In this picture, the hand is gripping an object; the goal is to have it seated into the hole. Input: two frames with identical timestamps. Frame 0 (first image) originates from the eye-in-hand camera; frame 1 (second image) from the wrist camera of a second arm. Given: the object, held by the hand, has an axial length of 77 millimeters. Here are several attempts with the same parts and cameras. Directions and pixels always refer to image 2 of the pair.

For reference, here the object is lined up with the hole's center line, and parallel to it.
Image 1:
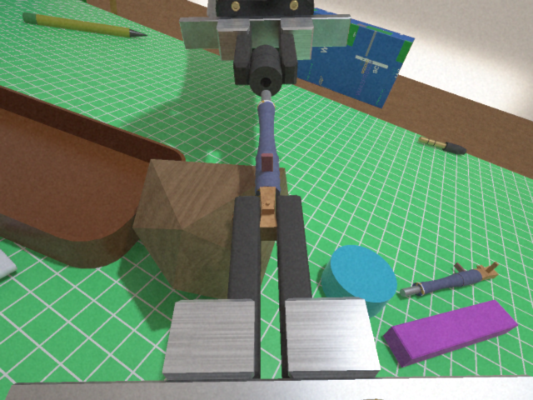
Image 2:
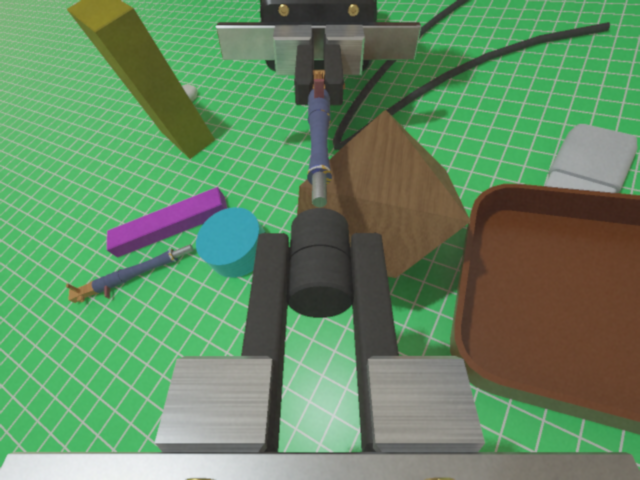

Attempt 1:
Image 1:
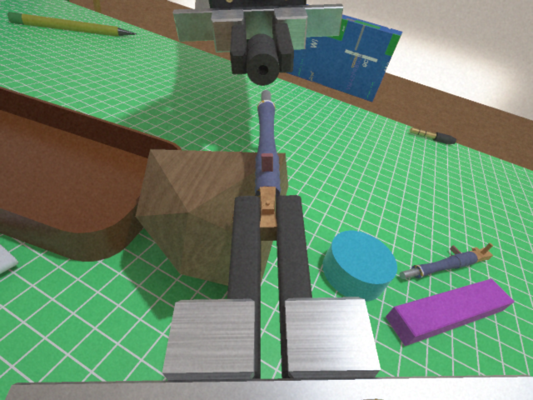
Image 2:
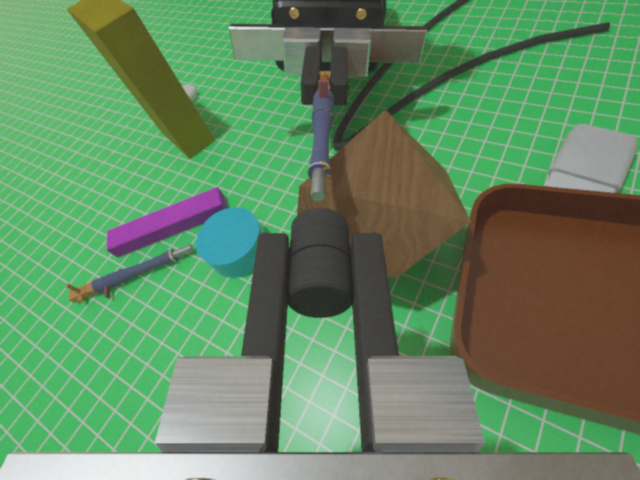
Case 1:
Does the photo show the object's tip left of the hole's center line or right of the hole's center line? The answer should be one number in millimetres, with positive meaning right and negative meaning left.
-0.5

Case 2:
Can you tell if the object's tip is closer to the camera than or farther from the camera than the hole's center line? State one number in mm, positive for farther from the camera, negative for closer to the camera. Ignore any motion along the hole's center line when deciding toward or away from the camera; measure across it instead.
3.2

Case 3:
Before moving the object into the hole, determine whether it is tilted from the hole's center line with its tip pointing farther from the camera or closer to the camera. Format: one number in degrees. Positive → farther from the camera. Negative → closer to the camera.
0

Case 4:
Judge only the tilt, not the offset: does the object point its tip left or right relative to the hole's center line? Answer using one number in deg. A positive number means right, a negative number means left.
-2

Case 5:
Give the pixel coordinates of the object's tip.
(317, 196)

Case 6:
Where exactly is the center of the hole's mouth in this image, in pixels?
(319, 228)

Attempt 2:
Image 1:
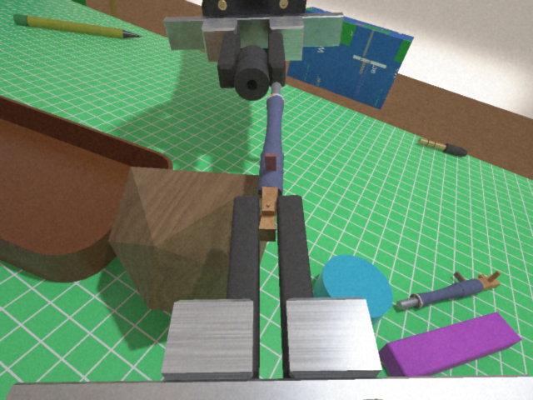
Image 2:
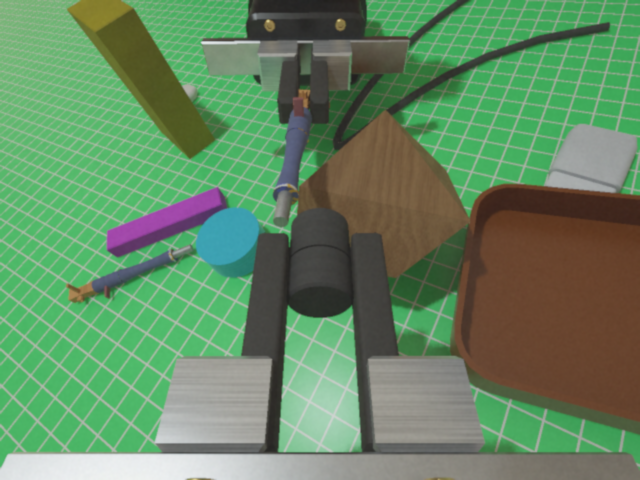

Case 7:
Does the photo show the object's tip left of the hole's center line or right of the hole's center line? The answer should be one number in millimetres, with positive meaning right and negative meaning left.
-11.1

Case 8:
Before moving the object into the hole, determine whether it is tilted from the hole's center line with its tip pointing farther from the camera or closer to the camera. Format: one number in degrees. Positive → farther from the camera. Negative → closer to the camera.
-3

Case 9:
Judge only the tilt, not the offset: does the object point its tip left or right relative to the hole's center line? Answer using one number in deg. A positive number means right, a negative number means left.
-4

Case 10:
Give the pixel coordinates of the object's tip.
(280, 222)

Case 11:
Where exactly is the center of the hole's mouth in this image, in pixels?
(319, 228)

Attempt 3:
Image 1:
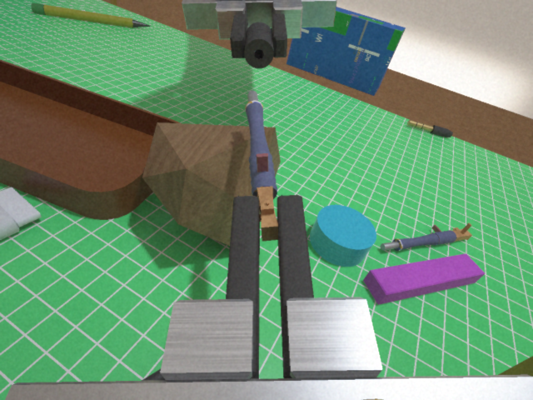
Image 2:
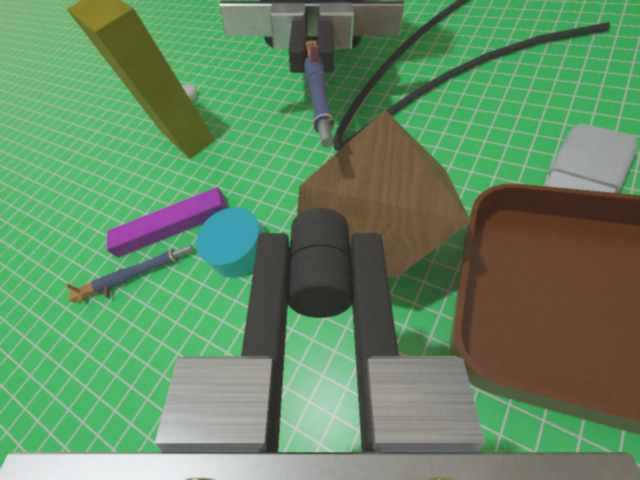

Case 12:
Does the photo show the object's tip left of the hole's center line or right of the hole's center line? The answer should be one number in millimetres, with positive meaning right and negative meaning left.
2.8

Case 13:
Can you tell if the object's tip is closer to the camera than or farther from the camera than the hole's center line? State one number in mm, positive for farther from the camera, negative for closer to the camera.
0.2

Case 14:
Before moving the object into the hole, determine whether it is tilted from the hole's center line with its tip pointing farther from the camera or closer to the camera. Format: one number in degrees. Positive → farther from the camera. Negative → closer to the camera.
0

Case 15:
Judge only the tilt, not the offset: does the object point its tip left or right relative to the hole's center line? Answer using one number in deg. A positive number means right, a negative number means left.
5

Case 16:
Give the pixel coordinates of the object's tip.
(327, 142)

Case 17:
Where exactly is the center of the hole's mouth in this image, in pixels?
(319, 228)

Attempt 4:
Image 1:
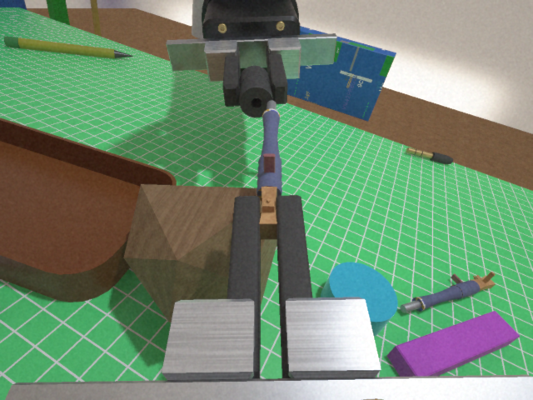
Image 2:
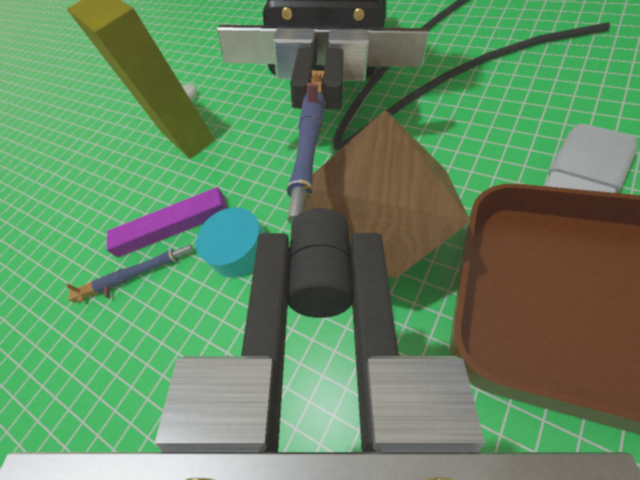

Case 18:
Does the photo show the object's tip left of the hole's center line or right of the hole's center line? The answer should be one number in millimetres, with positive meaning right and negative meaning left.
-7.1

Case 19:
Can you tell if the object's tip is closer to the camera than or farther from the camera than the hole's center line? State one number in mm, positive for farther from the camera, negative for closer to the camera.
-0.1

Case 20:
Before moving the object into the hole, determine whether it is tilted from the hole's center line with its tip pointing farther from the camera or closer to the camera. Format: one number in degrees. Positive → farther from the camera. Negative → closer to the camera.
3

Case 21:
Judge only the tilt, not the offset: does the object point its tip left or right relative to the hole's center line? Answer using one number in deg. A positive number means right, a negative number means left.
-5

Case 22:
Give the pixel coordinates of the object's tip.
(294, 220)

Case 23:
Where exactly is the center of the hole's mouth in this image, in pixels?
(319, 228)
